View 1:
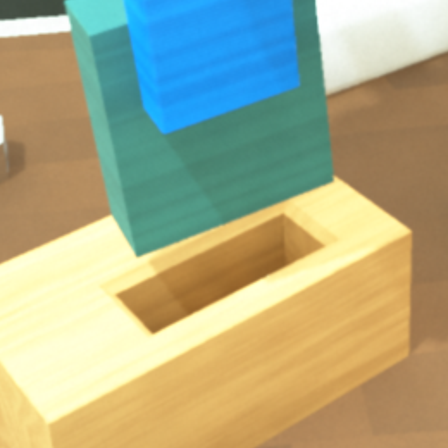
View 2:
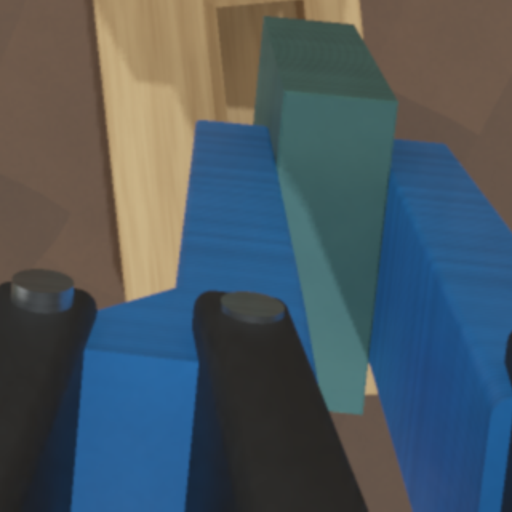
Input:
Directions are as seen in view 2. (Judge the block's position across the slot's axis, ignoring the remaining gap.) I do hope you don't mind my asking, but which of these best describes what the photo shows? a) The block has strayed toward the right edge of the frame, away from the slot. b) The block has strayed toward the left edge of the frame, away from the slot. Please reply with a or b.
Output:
a

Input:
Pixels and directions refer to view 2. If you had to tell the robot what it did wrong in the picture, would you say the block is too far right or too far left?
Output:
I'd say it's too far right.

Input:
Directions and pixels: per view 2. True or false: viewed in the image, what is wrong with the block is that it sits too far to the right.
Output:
True

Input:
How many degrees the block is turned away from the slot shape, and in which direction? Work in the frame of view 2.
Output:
11° clockwise

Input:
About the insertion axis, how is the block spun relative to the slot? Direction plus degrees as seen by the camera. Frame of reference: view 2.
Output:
CW 11°

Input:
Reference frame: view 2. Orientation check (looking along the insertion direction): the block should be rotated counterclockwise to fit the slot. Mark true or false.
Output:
True

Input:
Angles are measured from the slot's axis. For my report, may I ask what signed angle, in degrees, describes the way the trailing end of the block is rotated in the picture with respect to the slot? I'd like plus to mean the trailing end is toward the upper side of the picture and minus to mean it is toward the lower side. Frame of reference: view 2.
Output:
-4°

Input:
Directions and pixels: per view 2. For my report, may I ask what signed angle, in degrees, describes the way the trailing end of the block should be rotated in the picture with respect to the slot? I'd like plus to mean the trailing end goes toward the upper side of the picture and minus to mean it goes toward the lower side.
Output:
+4°
